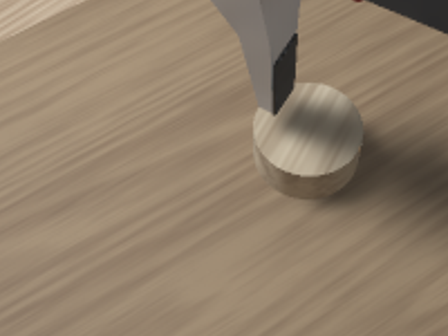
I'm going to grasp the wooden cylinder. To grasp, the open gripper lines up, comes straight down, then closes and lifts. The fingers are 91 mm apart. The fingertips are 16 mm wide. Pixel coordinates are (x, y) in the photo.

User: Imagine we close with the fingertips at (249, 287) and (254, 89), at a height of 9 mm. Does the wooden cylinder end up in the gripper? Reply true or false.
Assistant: false
